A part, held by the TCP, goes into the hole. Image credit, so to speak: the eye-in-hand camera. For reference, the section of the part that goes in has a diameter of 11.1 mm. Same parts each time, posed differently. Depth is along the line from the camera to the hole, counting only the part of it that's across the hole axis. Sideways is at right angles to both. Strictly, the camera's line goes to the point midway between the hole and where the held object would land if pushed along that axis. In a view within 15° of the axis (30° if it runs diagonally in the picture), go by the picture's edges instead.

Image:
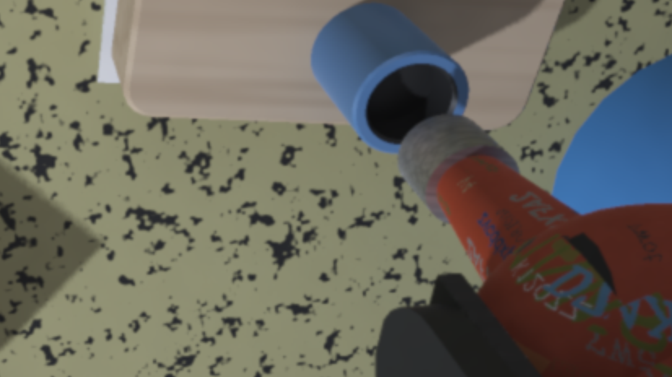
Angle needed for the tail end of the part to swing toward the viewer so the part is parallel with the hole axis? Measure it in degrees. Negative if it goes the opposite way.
-3
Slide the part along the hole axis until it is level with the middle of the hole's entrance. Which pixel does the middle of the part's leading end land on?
(409, 117)

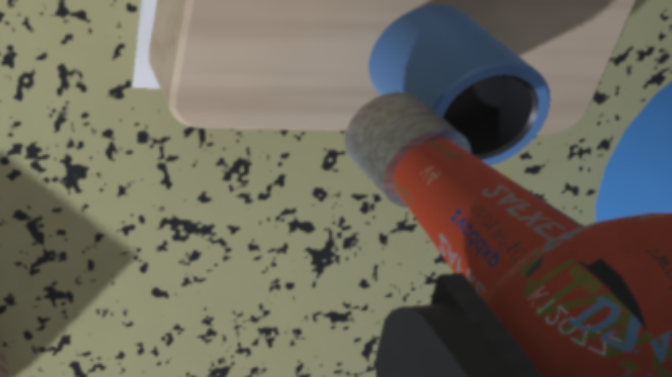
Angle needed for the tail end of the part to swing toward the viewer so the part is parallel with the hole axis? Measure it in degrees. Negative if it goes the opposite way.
7
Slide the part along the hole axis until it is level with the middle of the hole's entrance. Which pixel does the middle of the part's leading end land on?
(381, 125)

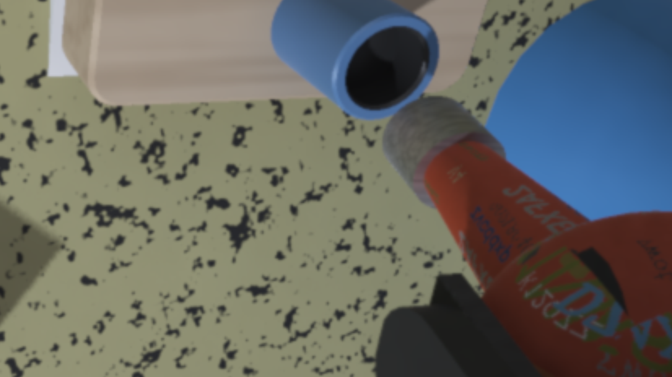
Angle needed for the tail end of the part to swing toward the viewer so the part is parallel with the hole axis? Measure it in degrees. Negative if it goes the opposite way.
-5
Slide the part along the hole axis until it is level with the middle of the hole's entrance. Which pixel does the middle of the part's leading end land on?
(374, 95)

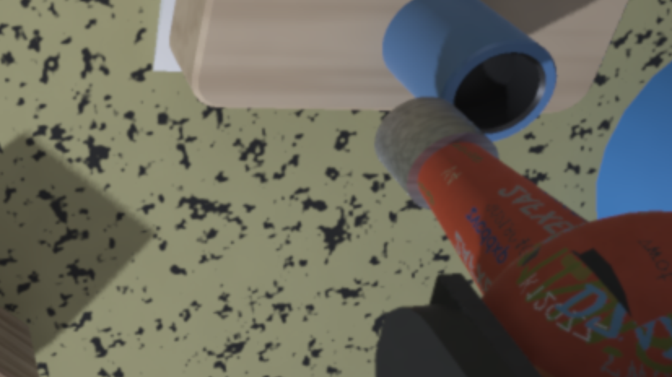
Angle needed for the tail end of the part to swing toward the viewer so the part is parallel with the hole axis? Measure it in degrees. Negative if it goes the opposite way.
1
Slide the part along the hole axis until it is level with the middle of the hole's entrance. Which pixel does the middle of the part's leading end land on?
(390, 105)

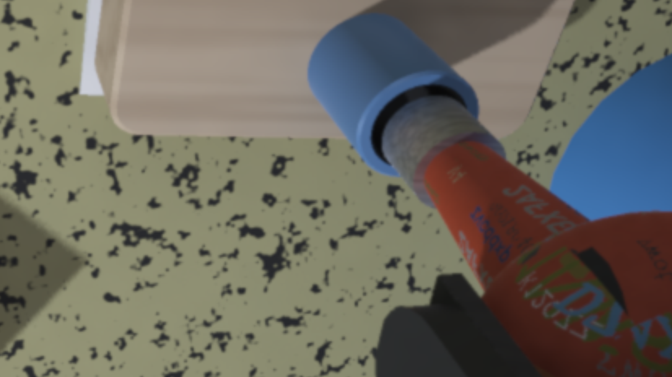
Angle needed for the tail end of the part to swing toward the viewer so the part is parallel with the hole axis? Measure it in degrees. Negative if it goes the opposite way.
0
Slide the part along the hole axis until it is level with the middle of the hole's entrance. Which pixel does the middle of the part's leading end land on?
(418, 127)

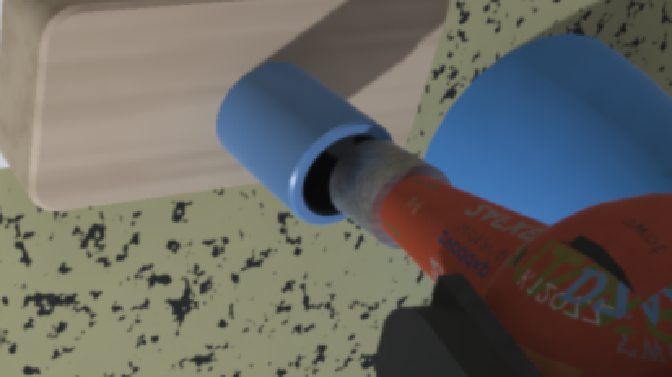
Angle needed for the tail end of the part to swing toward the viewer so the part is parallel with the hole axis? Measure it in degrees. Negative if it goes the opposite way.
-10
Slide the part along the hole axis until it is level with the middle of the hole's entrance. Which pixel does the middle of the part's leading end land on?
(360, 173)

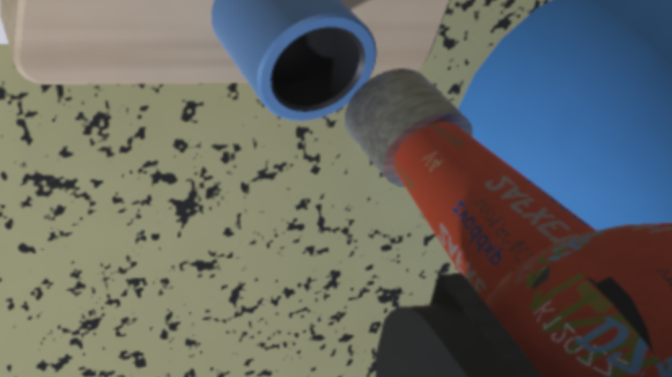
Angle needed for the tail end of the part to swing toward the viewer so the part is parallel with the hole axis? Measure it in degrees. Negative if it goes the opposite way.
7
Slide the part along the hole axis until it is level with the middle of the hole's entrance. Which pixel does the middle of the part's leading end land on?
(360, 77)

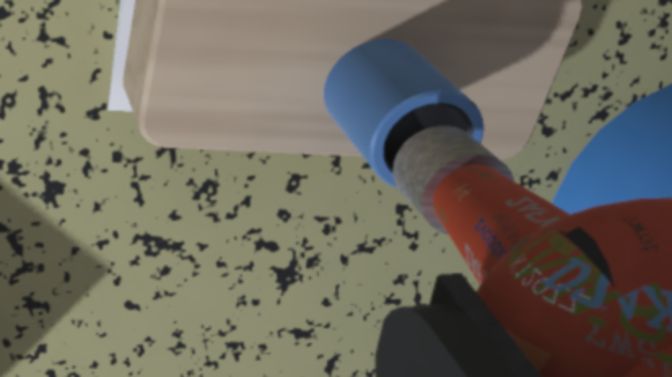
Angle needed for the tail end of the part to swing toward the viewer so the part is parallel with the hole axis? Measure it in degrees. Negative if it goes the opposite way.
-5
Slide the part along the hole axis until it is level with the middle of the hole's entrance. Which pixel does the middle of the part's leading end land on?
(406, 132)
